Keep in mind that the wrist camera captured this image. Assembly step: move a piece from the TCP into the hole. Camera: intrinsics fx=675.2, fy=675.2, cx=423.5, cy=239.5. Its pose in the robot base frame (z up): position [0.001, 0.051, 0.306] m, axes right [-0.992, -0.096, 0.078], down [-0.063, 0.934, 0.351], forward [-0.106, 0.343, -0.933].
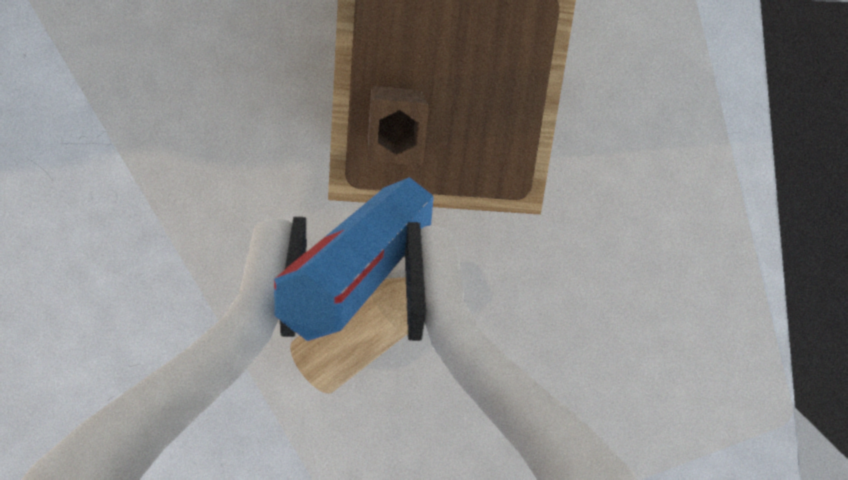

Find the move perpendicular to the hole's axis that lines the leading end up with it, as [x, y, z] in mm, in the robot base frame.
[-0.4, -1.4, 0.0]
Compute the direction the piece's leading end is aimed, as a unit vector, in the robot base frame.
[-0.36, -0.06, -0.93]
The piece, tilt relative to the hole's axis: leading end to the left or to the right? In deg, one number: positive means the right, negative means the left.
22
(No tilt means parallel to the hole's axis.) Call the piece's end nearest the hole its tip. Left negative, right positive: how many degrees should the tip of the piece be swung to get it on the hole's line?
-22°
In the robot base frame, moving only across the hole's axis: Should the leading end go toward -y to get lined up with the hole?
Yes
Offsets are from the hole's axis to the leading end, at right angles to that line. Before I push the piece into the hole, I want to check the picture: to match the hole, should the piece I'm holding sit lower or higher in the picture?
higher
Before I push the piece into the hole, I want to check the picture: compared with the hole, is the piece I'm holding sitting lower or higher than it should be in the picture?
lower
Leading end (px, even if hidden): x=408, y=204
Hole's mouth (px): x=398, y=132
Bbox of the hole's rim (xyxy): [377, 111, 418, 153]
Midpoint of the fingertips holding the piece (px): x=356, y=233
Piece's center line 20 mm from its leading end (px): x=373, y=239
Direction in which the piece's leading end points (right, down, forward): [0.29, -0.36, 0.89]
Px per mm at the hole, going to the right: 3.4
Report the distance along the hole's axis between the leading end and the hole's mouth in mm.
Can't tell exactly from nearly end-on: roughly 54 to 76 mm. A look from the side would help.
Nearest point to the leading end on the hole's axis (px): x=411, y=198
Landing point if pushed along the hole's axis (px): x=396, y=137
